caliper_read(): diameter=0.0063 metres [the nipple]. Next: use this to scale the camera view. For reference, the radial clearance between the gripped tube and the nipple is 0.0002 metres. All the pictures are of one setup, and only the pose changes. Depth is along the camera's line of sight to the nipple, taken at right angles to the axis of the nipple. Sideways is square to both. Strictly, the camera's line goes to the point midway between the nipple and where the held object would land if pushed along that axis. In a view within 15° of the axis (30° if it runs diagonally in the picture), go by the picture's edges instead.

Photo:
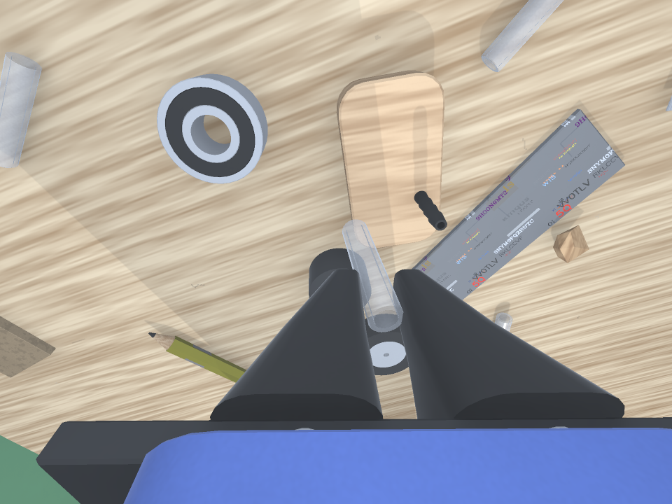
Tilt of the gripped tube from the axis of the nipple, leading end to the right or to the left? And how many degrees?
Left, 3.0°

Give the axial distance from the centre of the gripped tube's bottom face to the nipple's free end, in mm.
2.3 mm

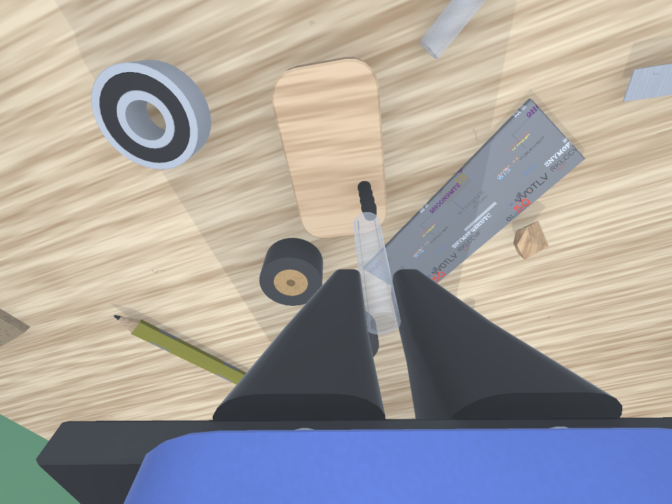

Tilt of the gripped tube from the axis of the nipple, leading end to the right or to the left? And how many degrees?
Right, 1.1°

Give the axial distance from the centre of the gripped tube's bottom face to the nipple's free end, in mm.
5.2 mm

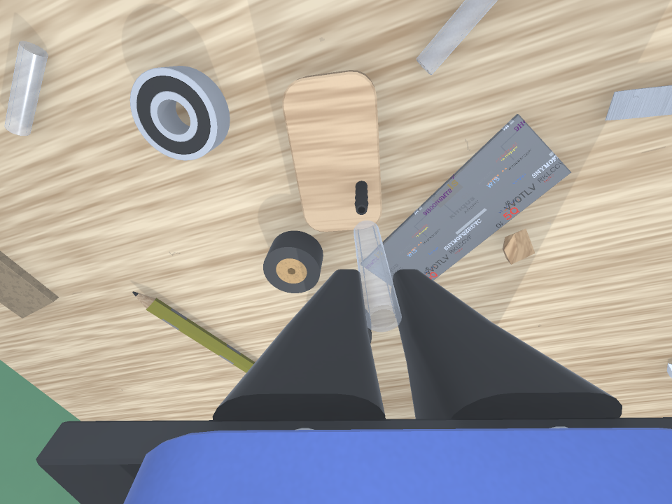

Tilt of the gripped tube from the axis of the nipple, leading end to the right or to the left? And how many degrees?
Left, 4.5°

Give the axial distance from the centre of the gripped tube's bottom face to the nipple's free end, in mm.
19.5 mm

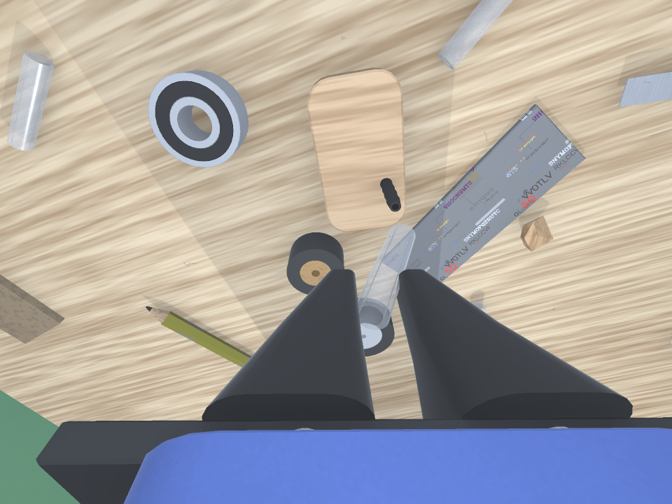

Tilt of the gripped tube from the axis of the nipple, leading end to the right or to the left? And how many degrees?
Right, 18.6°

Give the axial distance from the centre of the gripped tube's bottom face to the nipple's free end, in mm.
22.3 mm
